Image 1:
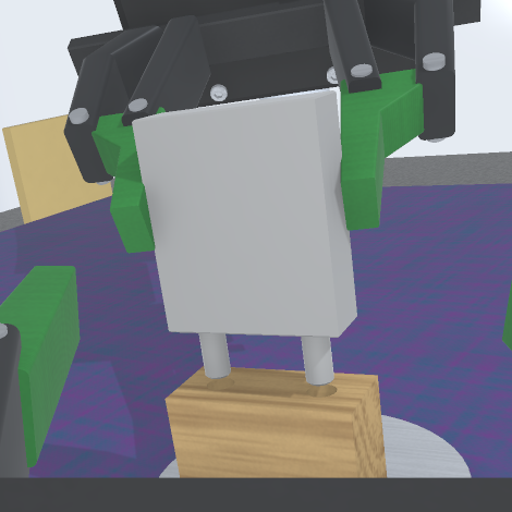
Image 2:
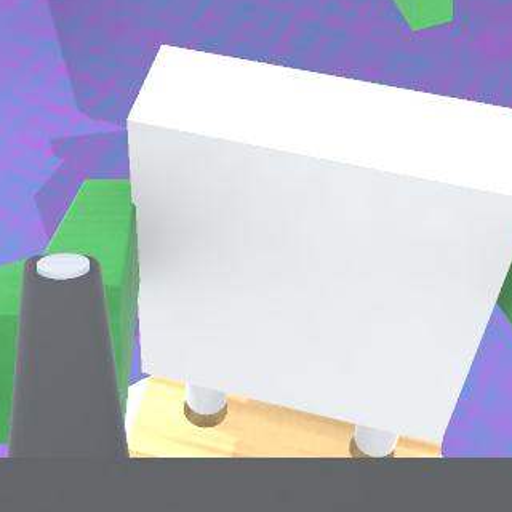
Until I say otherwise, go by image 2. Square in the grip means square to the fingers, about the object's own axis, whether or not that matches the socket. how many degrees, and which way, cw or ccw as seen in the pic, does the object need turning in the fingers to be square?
16° ccw
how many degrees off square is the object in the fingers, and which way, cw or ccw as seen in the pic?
16° cw
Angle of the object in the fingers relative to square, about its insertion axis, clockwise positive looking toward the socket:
+16°
